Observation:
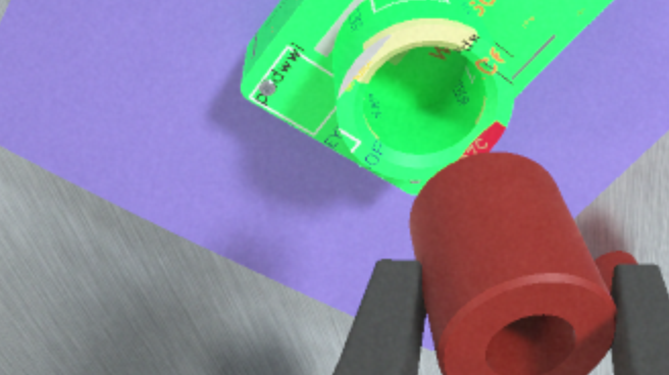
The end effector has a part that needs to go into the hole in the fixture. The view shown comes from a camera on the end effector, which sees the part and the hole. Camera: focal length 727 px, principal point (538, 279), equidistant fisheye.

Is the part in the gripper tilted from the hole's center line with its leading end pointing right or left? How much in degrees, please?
0°
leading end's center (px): (486, 217)
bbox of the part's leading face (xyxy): [409, 151, 560, 275]
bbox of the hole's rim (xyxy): [363, 50, 487, 159]
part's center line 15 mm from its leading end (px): (508, 281)
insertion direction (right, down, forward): [-0.27, -0.67, 0.69]
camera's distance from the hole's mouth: 14.5 cm
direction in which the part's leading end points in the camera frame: [-0.26, -0.66, 0.70]

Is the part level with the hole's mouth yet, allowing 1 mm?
no
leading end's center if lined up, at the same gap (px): (463, 225)
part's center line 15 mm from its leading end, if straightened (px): (509, 282)
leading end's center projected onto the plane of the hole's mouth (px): (444, 101)
